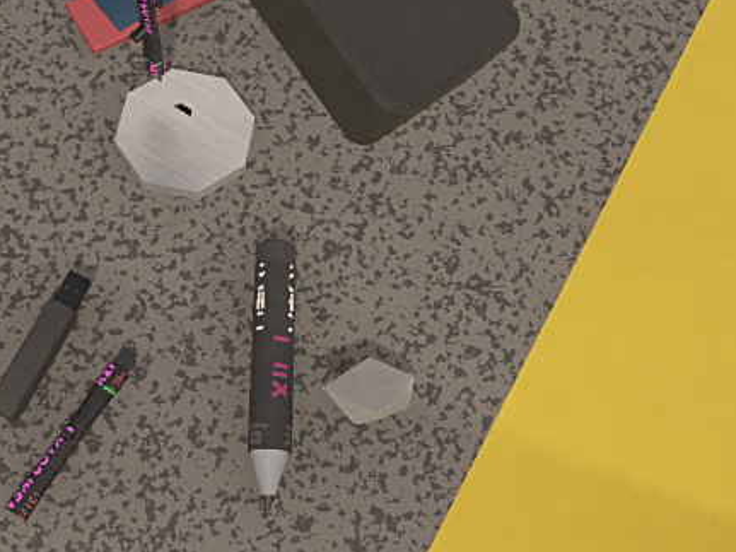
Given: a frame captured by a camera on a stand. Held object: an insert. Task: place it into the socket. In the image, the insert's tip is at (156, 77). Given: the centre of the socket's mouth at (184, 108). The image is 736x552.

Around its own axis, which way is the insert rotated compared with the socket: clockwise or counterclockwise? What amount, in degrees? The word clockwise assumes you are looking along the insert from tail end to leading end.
Hard to tell from this view: somewhere between 23° clockwise and 6° counterclockwise. I'd look again from closer, or from another side.

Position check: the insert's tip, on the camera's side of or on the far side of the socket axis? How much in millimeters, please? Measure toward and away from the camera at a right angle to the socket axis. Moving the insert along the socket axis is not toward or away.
4.8 mm to the far side

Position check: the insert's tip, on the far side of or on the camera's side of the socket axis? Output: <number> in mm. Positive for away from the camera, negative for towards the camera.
4.8

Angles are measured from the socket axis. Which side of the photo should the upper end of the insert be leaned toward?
The right.

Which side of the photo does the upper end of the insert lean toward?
The left.

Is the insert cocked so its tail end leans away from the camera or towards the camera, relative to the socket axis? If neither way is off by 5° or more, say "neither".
neither

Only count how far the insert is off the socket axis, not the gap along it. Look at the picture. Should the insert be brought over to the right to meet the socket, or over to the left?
right

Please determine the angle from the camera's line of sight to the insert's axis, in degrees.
30

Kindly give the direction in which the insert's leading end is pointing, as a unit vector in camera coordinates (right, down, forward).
[0.01, 0.32, 0.95]

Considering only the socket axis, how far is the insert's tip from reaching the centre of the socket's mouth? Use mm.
14.3 mm

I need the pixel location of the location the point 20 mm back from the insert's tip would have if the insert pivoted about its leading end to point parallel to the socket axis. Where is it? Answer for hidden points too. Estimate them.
(154, 45)

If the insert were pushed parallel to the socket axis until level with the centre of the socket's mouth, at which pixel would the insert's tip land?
(158, 98)
